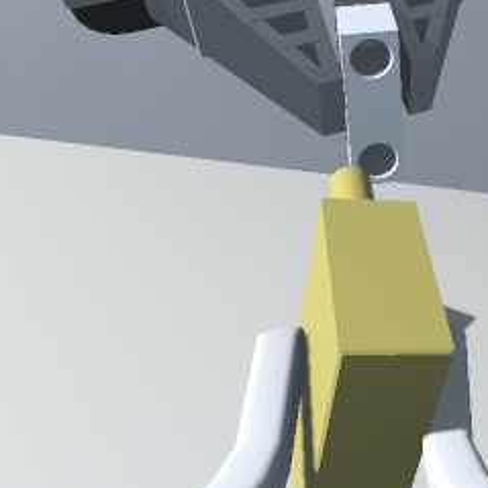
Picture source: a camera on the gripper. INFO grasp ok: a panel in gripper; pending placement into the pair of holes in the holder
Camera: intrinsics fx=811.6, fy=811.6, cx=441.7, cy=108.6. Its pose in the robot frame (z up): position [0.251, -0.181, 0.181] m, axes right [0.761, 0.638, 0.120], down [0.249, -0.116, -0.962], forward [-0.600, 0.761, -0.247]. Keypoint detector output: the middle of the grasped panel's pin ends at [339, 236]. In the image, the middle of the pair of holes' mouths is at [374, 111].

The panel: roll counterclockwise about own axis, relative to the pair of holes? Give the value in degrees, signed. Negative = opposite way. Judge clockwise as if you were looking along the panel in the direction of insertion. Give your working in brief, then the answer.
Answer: Across its leading end, its midline runs from [319, 235] to [358, 236]
Matched to the pair of holes, that would run from [319, 238] to [358, 233]
So it's rolled about 12° clockwise
Answer: -12
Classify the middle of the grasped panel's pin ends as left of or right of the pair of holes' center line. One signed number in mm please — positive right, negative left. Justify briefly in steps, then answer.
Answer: Leading end at [339, 236], pair of holes at [374, 111]
Gap along the axis ≈ 33.7 mm
Pushed straight in, it lands at [328, 135]
Its miss has a component of 49.5 px left
Scale that way ≈ 5.12 px/mm
Offset = 49.5 / 5.12 = 9.7 mm
Answer: -9.7
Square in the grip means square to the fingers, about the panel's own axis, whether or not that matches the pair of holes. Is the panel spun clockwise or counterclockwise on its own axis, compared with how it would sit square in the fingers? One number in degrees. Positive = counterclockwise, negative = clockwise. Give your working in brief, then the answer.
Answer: Across its leading end, its midline runs from [319, 235] to [358, 236]
Square in the fingers, that would run from [319, 238] to [358, 233]
So it's rolled about 12° clockwise
Answer: -12
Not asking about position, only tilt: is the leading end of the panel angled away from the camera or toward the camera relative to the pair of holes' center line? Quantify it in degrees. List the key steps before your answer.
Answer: If it were straight, the panel would be seen about 36° from end-on
It's seen about 42° from end-on
Its tail end leans 42 - 36 = 6° away from the camera, so its leading end points toward the camera
Answer: toward, 6°
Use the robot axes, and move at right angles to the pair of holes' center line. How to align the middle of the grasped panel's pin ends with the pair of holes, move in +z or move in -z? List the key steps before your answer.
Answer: Move right ≈ 9.7 mm, along [0.64, 0.73, 0.24]
Move away from the camera ≈ -3.5 mm, along [0.00, 0.31, -0.95]
z: 9.7 × 0.24 + -3.5 × -0.95 = 5.7 mm
Answer: +z
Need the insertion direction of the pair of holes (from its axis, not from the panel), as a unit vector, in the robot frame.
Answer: [-0.77, 0.61, 0.20]
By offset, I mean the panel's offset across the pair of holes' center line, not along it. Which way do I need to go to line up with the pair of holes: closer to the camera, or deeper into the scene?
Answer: Closer to the camera.
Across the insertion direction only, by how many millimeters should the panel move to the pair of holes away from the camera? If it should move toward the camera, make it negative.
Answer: -3.5 mm
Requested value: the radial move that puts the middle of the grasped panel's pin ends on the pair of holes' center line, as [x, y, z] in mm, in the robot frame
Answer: [6.2, 5.9, 5.7]
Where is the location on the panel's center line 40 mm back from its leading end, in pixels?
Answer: [369, 459]
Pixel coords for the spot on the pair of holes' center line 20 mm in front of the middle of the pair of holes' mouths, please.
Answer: [386, 163]
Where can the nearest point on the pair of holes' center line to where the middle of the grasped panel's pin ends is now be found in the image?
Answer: [396, 207]
